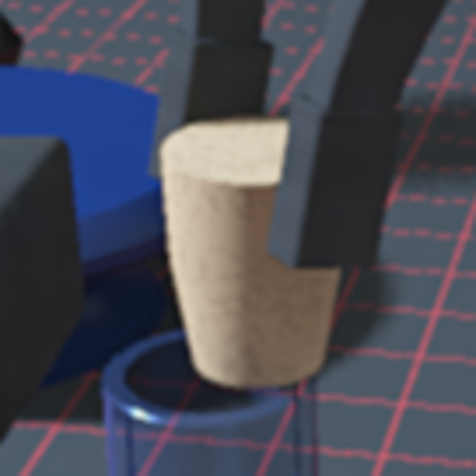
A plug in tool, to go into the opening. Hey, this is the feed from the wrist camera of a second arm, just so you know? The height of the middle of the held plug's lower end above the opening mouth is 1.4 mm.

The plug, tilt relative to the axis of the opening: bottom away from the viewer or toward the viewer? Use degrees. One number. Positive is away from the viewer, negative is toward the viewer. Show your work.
If it were straight, the plug would be seen about 63° from end-on
It's seen about 63° from end-on
Its top leans 63 - 63 = 0°
So: 0

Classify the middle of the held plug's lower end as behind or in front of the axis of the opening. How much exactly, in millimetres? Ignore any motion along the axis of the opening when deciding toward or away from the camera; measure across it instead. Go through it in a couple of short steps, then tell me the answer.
Bottom at [259, 357], opening at [211, 372]
Gap along the axis ≈ 1.4 mm
Pushed straight in, it lands at [259, 366]
Its miss has a component of 4.8 px away from the viewer
Scale that way ≈ 3.26 px/mm
Offset = 4.8 / 3.26 = 1.5 mm
So: Behind, 1.5 mm
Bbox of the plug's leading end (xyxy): [195, 329, 323, 387]
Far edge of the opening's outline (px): [211, 334]
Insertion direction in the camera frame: [-0.05, 0.91, 0.41]
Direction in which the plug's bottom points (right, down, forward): [-0.05, 0.91, 0.41]
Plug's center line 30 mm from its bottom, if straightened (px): [255, 161]
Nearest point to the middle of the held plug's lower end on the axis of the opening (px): [210, 364]
